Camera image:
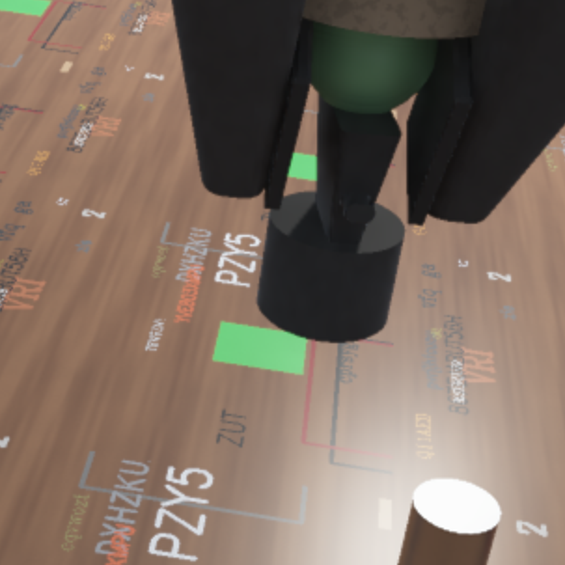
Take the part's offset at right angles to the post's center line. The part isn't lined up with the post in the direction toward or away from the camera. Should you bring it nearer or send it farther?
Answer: Farther

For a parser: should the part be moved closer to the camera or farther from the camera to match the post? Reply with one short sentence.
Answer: It should be moved farther from the camera.

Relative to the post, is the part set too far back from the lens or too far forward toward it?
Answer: Too far forward toward the lens, 6.0 mm.

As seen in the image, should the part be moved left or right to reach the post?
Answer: Right

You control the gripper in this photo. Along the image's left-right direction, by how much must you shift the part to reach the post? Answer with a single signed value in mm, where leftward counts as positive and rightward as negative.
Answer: -21.7 mm
